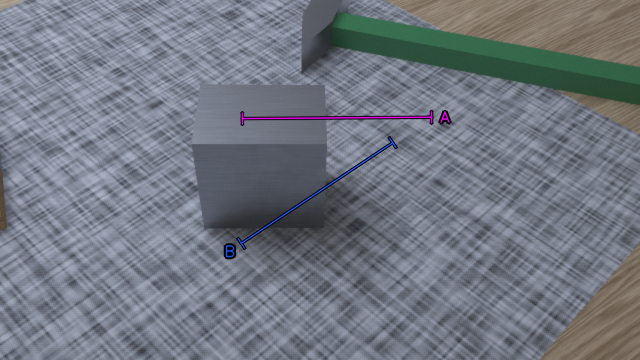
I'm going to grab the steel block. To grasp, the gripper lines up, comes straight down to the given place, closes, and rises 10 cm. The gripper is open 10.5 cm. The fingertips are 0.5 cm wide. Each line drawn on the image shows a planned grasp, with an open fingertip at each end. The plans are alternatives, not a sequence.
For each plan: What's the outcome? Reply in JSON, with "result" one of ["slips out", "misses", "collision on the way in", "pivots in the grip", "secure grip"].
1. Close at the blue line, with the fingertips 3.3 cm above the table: {"result": "slips out"}
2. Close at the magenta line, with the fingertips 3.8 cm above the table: {"result": "collision on the way in"}
